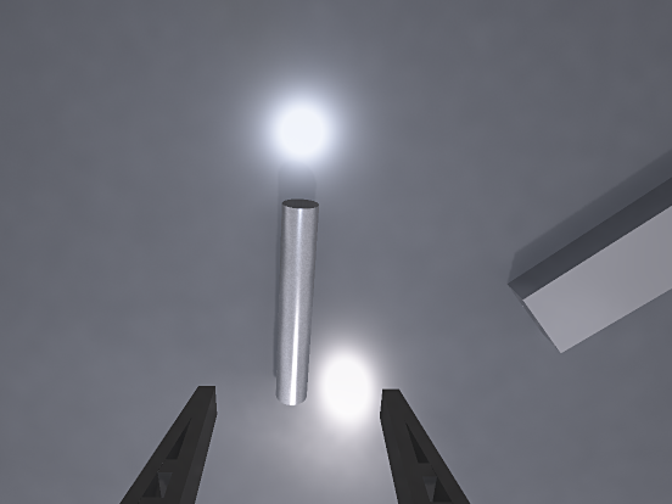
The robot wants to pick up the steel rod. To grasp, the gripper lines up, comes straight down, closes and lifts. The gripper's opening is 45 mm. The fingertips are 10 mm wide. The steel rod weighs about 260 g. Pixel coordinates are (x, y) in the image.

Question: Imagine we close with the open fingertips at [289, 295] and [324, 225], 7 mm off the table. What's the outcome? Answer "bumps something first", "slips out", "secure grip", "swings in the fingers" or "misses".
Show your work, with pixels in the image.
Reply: Way in: a finger hits the steel rod at [295, 310].
Answer: bumps something first
